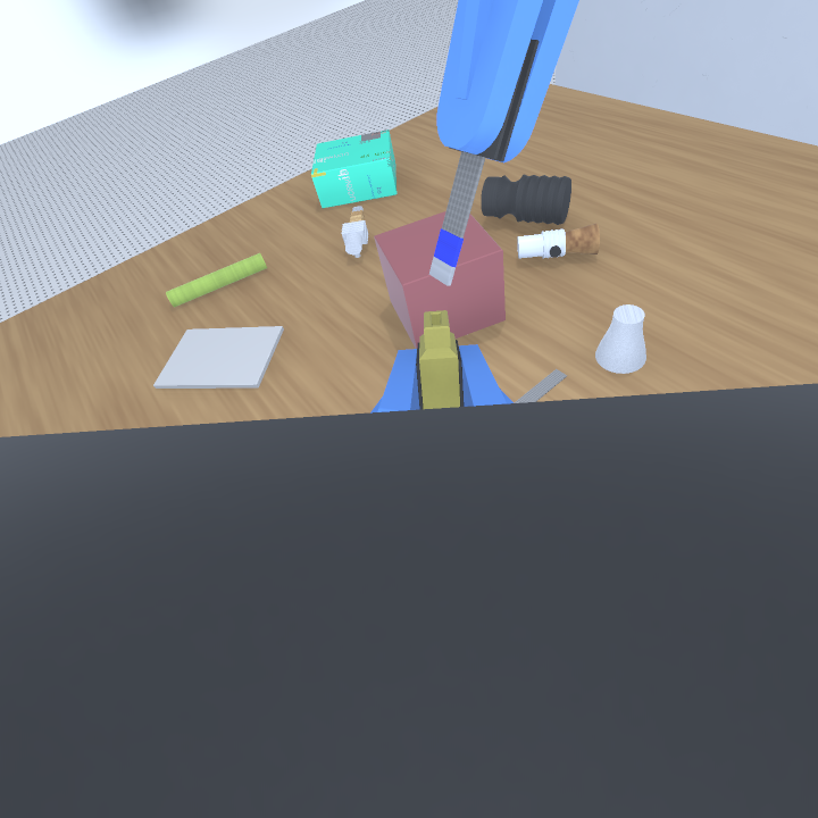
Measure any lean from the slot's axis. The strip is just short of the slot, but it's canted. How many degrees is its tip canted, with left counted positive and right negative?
+19°
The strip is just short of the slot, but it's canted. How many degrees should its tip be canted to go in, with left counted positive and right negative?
-19°
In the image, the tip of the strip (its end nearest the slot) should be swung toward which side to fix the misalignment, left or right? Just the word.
right
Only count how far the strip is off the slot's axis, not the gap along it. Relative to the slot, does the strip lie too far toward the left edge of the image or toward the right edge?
It lies too far toward the right edge.
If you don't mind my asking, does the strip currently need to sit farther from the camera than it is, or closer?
farther
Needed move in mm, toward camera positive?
-3.7 mm
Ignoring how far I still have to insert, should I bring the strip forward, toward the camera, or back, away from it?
I should bring it back.
